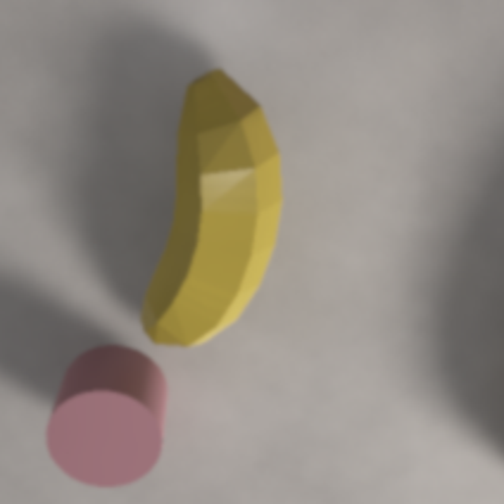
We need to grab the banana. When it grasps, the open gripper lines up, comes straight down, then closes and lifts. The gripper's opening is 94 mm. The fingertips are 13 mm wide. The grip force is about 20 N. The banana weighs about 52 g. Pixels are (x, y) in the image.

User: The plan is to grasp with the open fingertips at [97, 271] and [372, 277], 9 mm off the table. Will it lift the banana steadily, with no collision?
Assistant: Yes
